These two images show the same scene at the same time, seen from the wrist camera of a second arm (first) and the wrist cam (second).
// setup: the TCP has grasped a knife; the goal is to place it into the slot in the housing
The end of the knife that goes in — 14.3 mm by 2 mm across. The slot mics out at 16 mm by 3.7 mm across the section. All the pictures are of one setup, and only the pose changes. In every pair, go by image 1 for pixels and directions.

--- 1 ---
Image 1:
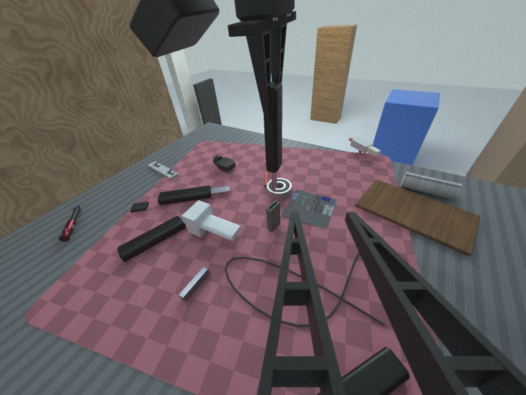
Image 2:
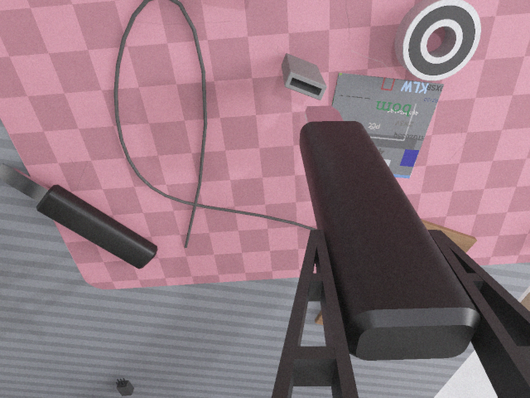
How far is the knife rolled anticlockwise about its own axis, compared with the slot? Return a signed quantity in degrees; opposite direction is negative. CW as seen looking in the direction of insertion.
21
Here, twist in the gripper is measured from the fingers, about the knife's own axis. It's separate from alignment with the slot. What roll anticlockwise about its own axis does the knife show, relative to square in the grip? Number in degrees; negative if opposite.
0
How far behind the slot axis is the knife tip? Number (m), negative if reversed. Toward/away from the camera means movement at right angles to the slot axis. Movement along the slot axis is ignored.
0.0029
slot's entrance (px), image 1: [273, 205]
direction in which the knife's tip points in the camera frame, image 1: [0.06, 0.76, 0.65]

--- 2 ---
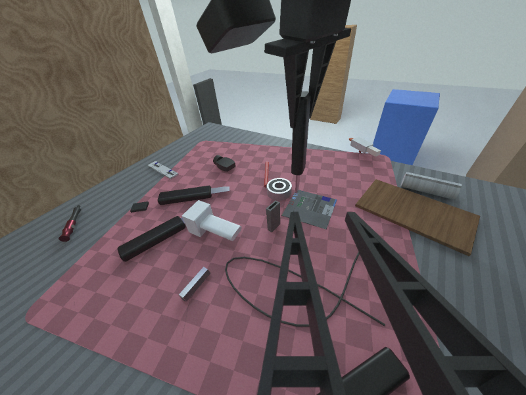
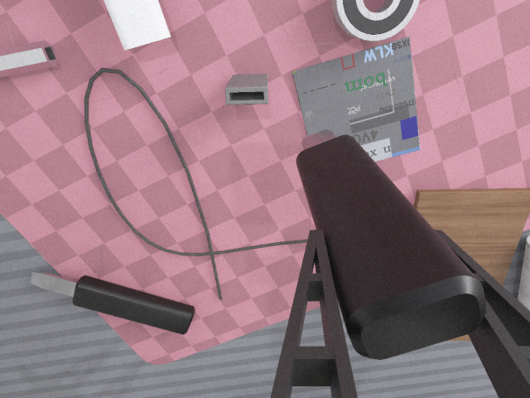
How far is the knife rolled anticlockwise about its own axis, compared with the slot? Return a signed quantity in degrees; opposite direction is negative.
20
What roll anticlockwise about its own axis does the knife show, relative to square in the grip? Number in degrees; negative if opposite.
21
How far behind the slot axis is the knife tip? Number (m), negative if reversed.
0.0154
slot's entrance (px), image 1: [273, 205]
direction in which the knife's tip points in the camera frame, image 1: [0.06, 0.77, 0.63]

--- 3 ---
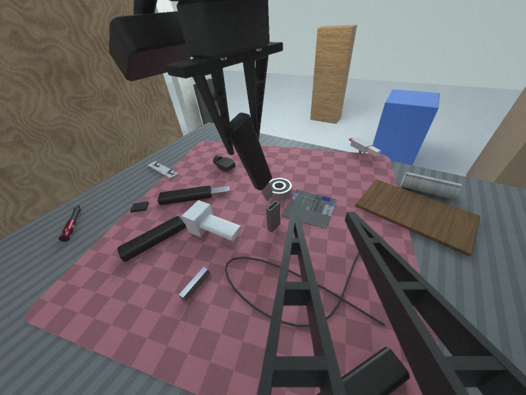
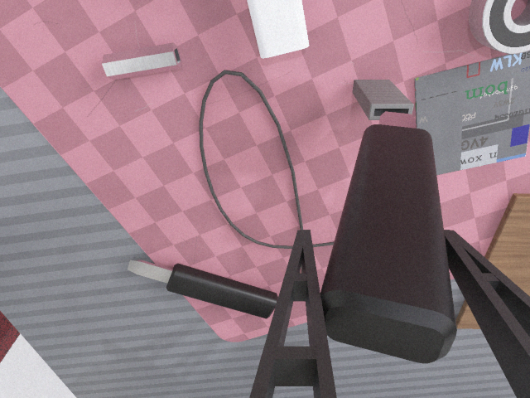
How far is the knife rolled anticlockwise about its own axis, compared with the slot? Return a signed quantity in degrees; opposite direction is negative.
0
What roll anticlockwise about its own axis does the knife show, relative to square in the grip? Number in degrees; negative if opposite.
0
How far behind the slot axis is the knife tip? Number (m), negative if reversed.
0.0016
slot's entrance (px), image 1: [273, 205]
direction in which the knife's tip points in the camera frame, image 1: [0.27, 0.56, 0.79]

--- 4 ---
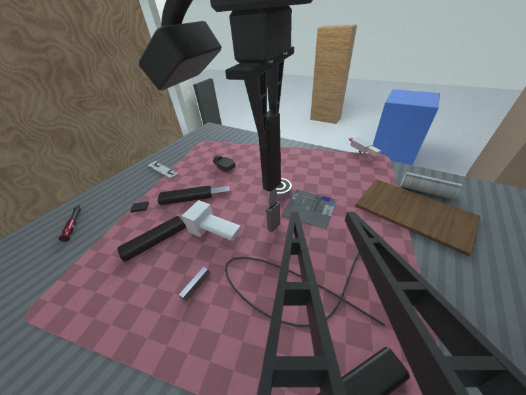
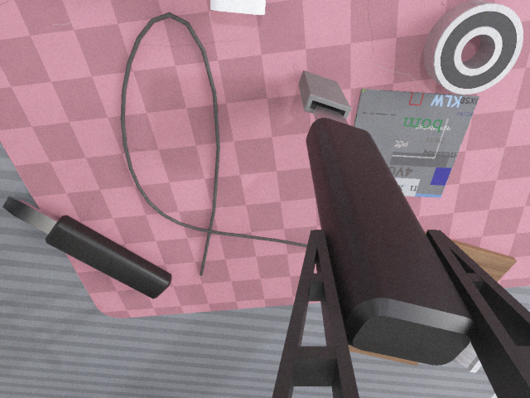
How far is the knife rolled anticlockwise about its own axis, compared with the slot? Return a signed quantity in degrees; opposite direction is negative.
0
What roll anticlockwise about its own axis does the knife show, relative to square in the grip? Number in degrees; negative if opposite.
-18
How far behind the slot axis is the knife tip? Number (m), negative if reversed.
-0.0001
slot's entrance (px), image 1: [273, 205]
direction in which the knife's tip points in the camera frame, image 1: [0.07, 0.75, 0.66]
